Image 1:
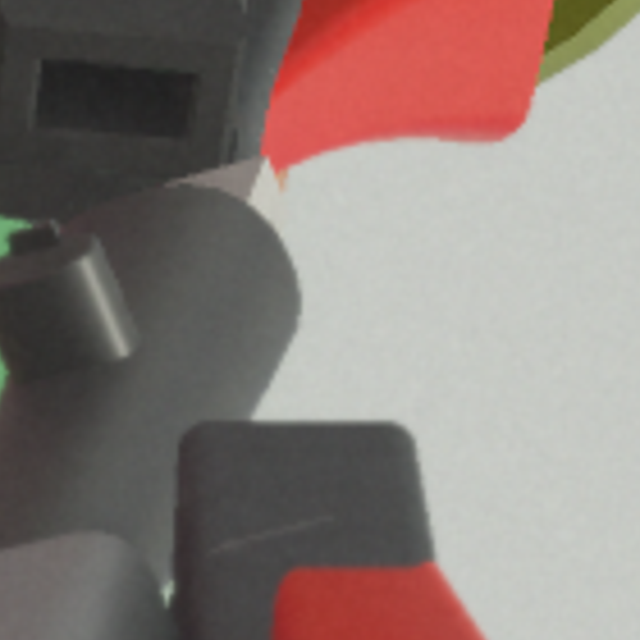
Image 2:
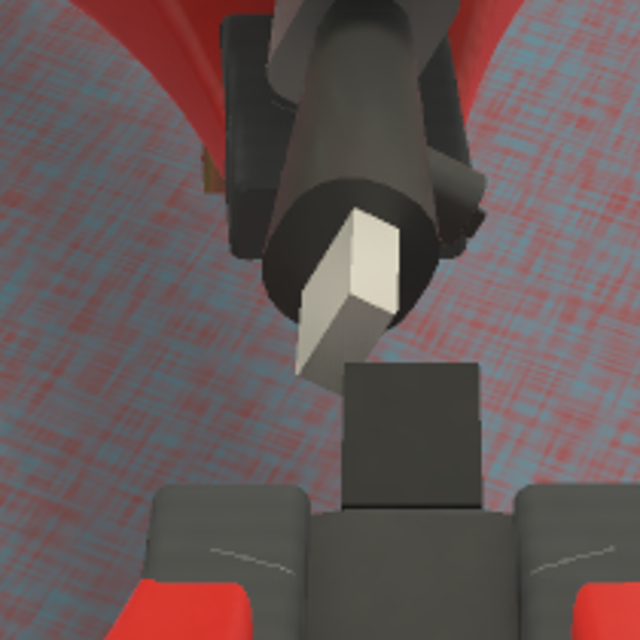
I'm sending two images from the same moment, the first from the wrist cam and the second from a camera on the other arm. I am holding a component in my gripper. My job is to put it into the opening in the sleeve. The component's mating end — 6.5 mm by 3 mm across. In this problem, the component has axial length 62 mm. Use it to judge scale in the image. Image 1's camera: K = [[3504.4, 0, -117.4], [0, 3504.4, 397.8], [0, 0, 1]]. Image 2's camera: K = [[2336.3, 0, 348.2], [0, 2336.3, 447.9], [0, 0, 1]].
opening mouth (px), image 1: (113, 102)
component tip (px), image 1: (211, 201)
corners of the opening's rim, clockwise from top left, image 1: (41, 62), (194, 76), (184, 142), (33, 129)
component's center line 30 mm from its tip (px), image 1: (67, 536)
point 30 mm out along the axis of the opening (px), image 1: (156, 456)
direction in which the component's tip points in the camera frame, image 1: [0.26, -0.46, 0.85]
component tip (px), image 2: (345, 345)
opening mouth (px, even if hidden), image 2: (411, 423)
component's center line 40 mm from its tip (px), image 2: (362, 38)
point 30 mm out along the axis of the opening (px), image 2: (410, 74)
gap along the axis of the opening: 1.6 mm
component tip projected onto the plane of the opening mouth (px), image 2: (345, 366)
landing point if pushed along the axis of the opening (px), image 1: (208, 185)
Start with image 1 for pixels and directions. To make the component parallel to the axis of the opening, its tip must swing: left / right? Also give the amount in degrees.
left, 14°
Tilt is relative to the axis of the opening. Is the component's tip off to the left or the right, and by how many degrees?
The right, 14°
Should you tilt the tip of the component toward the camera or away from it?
toward
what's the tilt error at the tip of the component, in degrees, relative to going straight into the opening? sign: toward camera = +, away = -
-4°
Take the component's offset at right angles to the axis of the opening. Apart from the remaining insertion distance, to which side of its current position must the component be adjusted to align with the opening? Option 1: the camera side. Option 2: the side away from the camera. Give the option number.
1
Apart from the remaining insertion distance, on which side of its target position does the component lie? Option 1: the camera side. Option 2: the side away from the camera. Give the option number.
2
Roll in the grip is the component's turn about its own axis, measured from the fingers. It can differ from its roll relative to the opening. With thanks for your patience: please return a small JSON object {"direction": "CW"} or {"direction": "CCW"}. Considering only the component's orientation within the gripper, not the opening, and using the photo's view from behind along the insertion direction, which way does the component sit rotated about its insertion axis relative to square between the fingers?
{"direction": "CCW"}
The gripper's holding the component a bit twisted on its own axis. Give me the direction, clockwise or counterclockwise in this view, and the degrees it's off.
Counterclockwise, 23°
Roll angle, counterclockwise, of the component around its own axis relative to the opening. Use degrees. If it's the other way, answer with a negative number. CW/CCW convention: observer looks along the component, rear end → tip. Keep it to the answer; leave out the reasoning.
29
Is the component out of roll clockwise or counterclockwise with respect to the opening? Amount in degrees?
counterclockwise, 29°
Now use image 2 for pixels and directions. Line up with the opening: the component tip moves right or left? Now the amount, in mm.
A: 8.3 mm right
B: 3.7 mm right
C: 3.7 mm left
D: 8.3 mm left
B
